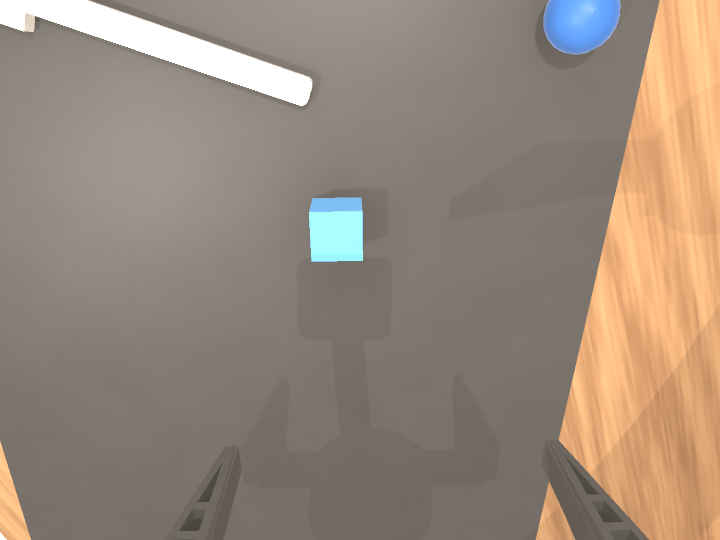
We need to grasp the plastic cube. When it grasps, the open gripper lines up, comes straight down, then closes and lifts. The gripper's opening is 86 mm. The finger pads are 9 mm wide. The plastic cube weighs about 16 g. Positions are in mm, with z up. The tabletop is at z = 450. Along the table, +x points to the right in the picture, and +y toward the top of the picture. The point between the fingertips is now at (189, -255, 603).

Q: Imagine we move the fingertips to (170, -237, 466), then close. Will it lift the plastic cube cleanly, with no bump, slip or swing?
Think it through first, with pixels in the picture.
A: Open fingertips: (253, 236) and (420, 234)
Their height above the table: 16 mm
Way in: clear.
The fingers overlap it by 10 mm from their tips.
Width at the pads: 25 mm
Once gripped, the pads press on it head-on.
Weight: about 16 g
Center of mass: (337, 228), 3 mm horizontally from the middle of where it's gripped
The pads can hold that.
Answer: Yes

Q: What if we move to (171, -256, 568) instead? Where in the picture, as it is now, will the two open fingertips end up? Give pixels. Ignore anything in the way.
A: (208, 387) and (455, 383)

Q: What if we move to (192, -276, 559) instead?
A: (277, 415) and (504, 411)
